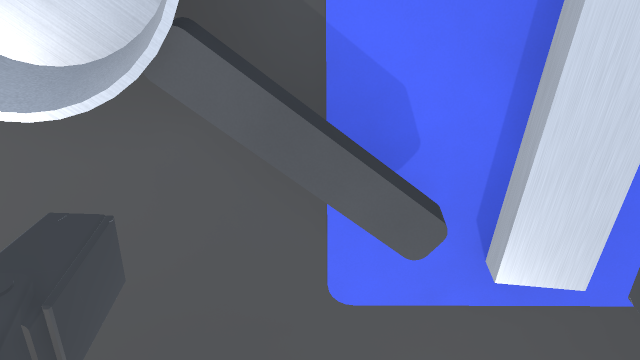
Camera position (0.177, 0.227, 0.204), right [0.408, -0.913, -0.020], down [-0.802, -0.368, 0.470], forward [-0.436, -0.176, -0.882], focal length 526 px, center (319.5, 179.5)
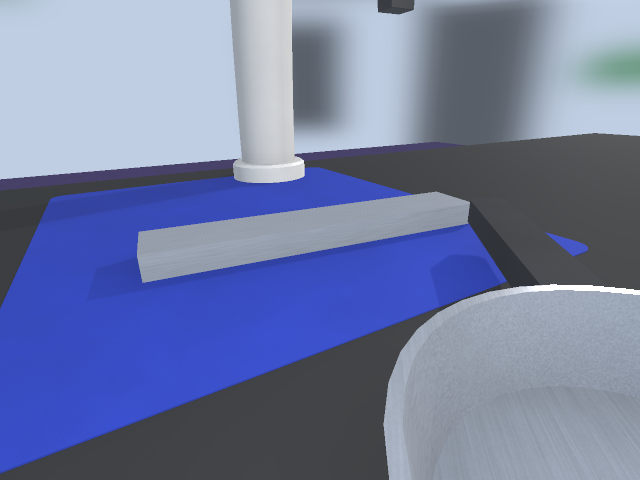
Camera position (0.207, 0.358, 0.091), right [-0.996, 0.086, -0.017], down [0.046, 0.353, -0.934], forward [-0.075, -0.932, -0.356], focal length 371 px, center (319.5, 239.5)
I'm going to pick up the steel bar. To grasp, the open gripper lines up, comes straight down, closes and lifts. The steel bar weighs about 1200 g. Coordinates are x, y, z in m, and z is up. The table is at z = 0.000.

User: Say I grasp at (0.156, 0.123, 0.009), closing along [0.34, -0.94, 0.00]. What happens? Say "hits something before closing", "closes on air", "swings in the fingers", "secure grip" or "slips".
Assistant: swings in the fingers
